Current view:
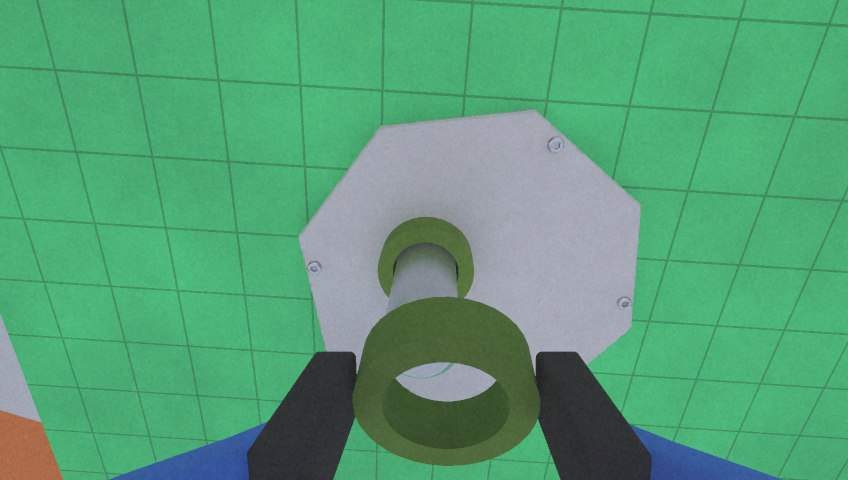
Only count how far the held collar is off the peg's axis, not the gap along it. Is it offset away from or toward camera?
Toward

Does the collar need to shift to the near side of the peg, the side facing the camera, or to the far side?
far

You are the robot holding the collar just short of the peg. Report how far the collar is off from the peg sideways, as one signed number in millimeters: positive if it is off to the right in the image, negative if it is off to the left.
+6 mm

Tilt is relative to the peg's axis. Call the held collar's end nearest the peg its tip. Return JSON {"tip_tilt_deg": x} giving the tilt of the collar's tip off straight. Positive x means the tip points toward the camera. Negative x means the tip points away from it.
{"tip_tilt_deg": 7}

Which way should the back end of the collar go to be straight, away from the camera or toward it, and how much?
Toward the camera, 7 degrees.
